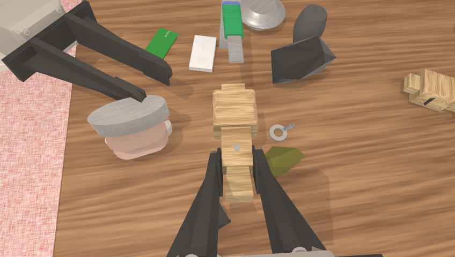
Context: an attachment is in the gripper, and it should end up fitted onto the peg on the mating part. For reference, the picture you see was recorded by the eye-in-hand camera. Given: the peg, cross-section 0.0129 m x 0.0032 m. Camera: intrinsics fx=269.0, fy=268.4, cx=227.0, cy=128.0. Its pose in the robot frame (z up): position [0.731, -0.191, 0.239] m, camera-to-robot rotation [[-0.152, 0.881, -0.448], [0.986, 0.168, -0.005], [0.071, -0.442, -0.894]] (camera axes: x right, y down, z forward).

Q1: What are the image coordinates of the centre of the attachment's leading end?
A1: [232, 87]
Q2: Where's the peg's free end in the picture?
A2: [236, 61]
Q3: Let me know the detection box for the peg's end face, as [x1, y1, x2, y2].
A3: [228, 60, 244, 63]
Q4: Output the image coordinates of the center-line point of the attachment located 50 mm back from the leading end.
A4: [235, 141]
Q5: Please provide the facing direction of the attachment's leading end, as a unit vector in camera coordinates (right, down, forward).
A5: [-0.03, -0.88, 0.47]
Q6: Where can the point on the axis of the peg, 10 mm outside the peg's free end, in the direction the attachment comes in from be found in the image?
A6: [237, 71]
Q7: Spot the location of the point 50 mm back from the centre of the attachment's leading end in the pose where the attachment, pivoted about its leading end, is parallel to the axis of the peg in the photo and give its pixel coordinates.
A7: [237, 142]
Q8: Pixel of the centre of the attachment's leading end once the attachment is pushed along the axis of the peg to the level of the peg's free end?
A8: [231, 65]
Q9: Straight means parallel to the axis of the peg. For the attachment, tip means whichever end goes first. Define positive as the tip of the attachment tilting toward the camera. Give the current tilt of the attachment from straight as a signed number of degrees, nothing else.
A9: -2.1
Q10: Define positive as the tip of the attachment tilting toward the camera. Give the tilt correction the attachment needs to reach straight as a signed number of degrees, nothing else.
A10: 2.1
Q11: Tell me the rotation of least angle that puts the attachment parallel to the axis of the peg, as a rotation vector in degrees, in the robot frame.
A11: [0, 2, 2]
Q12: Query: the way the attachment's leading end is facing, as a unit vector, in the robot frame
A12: [-0.98, -0.18, -0.03]
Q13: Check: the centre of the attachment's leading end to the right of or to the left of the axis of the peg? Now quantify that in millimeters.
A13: left, 4.9 mm
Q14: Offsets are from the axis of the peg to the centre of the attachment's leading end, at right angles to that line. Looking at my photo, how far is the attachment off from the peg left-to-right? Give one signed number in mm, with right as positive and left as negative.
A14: -4.9 mm
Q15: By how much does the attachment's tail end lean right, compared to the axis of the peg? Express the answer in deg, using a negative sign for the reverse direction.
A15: -1.4
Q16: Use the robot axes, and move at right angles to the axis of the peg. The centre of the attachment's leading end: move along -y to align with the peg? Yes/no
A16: no
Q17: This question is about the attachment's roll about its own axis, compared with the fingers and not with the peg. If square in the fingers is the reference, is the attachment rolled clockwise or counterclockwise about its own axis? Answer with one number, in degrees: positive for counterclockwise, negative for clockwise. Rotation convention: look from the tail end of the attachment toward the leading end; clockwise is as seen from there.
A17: -4.3
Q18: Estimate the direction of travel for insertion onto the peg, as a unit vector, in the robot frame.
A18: [-0.98, -0.21, 0.00]
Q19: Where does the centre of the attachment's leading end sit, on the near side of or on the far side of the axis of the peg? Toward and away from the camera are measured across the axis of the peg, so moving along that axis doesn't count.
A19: far side
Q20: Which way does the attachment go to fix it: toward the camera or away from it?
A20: Toward the camera, 4.5 mm.
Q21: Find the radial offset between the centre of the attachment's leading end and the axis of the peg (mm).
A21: 6.7 mm
